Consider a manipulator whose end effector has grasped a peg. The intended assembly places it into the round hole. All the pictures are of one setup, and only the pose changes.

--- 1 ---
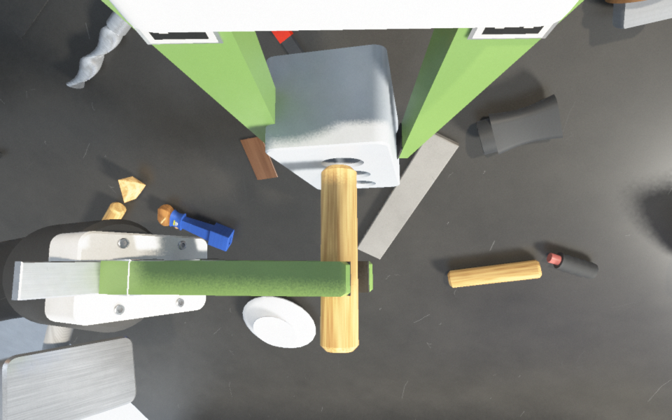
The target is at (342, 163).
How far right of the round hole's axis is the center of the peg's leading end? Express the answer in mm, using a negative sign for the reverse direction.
-1

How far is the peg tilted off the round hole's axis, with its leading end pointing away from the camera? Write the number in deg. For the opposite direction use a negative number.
3

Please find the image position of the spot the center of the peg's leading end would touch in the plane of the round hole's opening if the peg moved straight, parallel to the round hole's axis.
(338, 163)

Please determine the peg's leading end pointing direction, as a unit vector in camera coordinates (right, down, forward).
[0.00, -0.98, 0.18]

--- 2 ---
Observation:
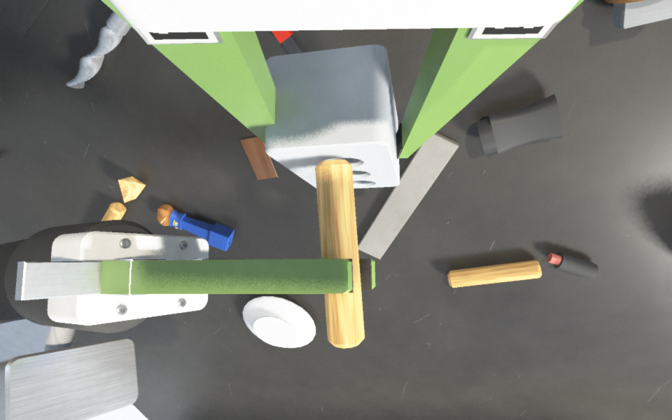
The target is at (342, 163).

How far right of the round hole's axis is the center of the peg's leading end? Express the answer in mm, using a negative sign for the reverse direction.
-4

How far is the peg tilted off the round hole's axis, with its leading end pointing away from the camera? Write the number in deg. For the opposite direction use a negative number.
-7

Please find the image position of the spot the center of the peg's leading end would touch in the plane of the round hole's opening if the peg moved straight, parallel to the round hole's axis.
(333, 159)

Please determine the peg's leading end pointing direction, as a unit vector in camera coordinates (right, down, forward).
[-0.07, -1.00, 0.00]

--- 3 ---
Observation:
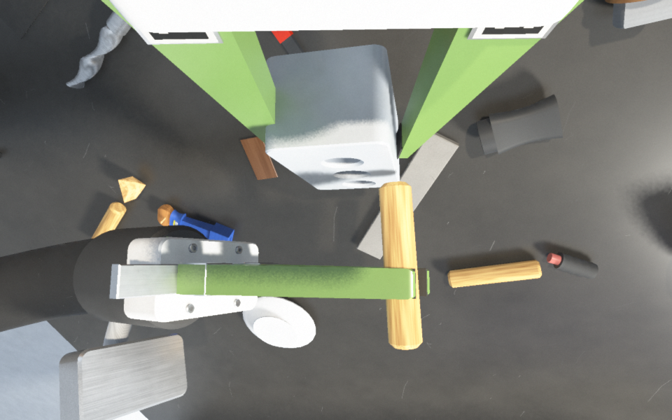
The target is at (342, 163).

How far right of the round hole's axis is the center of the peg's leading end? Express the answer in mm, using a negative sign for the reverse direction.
21

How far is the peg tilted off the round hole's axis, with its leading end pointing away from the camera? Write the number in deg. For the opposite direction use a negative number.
-1

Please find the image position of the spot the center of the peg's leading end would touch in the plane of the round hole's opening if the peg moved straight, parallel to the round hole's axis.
(394, 172)

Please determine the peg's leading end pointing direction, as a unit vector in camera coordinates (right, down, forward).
[-0.05, -0.99, 0.11]

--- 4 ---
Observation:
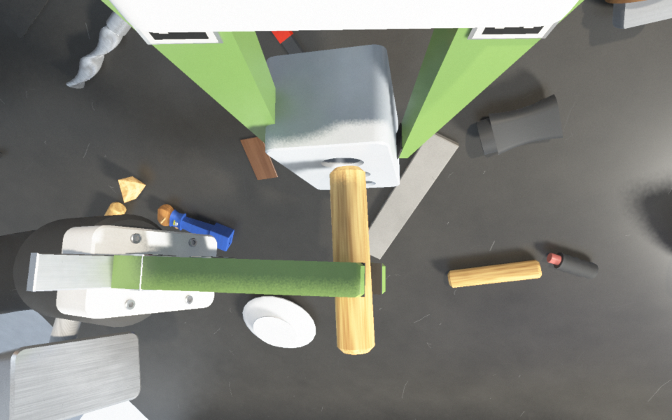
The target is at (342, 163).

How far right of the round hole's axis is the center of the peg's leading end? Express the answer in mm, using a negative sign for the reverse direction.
2

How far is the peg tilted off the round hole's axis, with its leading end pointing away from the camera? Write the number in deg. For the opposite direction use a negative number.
-1

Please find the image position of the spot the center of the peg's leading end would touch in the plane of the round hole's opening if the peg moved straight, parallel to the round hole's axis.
(347, 162)

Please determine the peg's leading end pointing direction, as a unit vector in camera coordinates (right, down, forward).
[-0.05, -0.99, 0.11]

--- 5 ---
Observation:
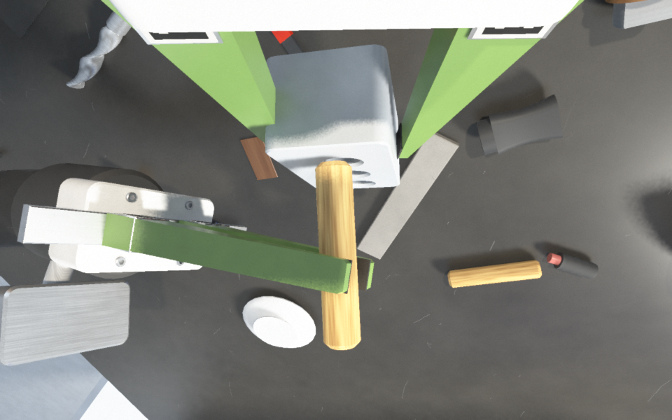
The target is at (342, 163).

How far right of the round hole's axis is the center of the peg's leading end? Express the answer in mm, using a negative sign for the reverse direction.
-4

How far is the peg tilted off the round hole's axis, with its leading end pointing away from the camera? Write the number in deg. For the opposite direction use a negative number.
-5

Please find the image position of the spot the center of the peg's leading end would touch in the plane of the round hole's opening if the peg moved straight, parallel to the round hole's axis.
(333, 160)

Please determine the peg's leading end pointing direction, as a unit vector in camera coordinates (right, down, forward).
[-0.05, -1.00, 0.03]

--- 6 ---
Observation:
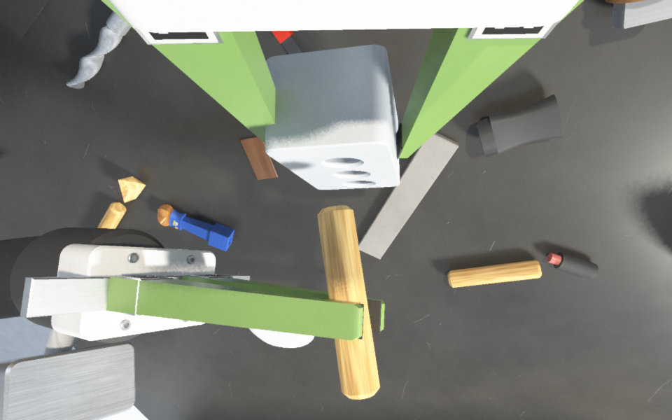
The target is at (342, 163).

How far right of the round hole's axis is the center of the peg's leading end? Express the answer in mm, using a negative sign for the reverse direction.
-3

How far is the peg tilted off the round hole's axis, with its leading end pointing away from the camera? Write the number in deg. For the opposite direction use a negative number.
1

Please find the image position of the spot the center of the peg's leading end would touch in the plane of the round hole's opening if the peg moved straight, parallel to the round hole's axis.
(334, 162)

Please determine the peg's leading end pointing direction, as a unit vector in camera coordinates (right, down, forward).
[-0.14, -0.98, 0.14]

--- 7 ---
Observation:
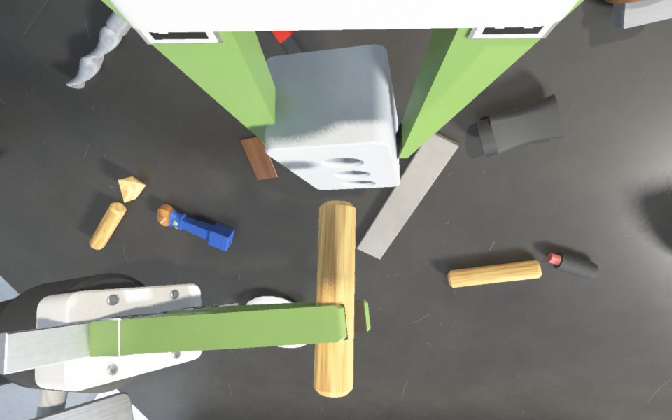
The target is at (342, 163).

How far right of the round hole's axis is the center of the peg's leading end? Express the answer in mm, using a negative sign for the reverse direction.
-2

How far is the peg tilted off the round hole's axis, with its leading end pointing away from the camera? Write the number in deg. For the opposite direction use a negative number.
3

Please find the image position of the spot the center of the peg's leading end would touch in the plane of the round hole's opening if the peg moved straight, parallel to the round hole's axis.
(337, 162)

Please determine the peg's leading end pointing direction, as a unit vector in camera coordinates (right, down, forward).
[0.02, -0.98, 0.18]
